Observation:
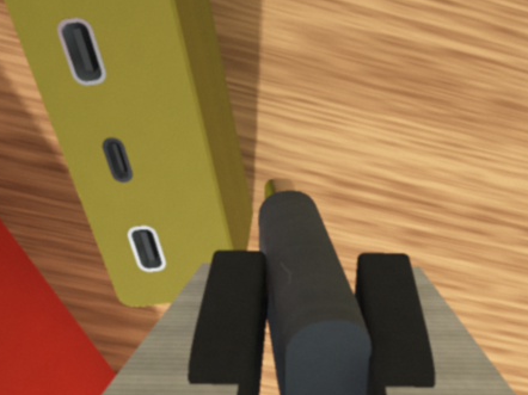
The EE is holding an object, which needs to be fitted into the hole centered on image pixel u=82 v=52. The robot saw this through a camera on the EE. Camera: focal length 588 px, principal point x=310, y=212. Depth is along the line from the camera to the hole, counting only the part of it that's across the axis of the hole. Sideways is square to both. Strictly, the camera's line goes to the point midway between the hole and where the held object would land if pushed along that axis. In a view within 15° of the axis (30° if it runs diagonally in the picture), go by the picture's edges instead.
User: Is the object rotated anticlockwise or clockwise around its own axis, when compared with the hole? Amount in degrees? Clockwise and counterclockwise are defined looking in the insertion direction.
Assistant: 8° clockwise
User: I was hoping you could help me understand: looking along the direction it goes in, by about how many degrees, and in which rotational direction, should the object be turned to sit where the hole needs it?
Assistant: 8° counterclockwise
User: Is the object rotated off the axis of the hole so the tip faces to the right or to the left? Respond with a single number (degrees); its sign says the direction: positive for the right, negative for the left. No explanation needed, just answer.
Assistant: -4
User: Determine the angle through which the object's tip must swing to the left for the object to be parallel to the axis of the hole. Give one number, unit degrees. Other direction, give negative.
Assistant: -4
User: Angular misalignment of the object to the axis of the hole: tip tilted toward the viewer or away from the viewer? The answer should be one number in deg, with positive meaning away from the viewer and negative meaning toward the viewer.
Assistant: +12
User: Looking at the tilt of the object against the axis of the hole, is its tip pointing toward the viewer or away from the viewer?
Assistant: Away
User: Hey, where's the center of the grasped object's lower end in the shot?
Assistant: x=279, y=209
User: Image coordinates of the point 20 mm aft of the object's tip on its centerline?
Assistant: x=297, y=275
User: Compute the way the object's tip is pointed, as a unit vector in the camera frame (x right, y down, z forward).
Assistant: [-0.15, -0.40, 0.90]
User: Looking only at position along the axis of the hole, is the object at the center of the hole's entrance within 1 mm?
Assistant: No
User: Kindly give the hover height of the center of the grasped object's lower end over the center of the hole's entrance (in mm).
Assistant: 31.8
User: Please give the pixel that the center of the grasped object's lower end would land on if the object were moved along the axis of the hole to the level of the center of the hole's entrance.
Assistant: x=286, y=125
